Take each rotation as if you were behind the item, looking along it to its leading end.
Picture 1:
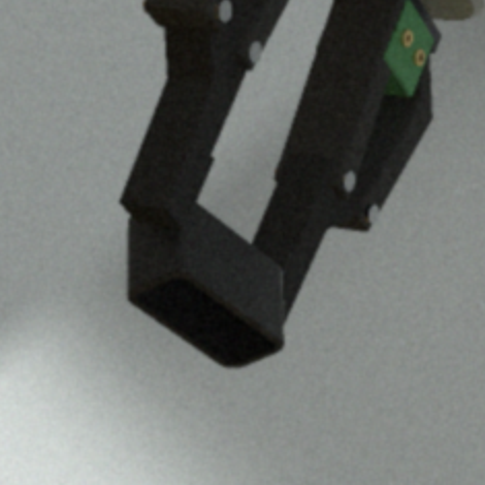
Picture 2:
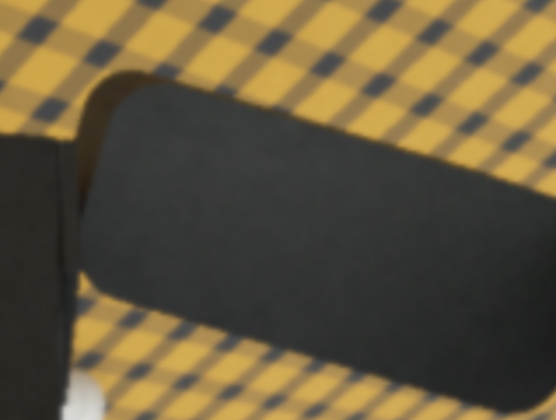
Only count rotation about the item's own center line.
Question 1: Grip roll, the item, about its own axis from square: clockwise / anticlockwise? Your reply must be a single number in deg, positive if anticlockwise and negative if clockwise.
-12
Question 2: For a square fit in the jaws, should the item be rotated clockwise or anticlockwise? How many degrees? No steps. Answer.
12 degrees anticlockwise
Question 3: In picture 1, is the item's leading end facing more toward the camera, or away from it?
toward
